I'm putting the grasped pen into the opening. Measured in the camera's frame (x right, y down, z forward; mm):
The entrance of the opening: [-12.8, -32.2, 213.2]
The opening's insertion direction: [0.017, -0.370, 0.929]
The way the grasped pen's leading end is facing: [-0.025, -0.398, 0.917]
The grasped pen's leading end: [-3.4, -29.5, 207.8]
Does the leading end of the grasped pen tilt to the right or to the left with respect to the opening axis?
Left

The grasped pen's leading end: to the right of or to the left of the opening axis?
Right

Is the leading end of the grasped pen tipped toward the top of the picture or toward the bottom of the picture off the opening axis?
Up

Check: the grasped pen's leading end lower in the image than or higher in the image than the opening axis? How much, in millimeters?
0.5 mm lower
